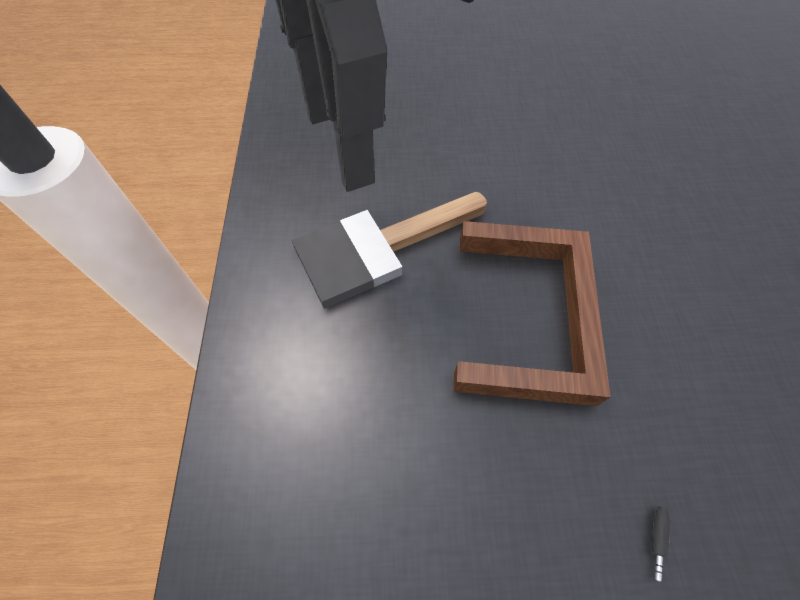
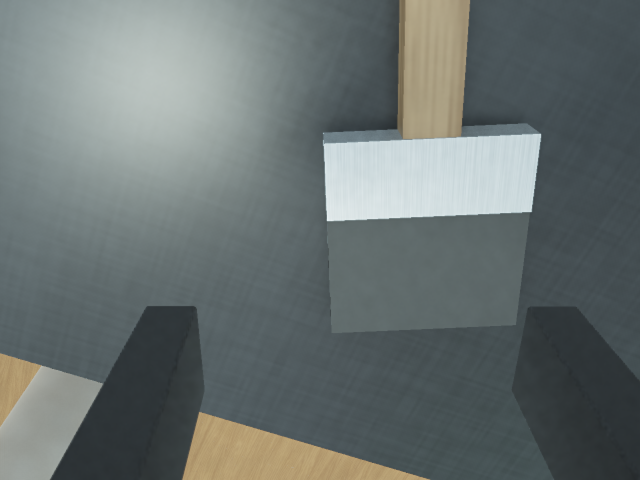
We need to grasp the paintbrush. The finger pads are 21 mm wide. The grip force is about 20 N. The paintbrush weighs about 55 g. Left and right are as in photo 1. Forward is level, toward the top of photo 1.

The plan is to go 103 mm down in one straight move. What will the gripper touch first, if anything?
The paintbrush
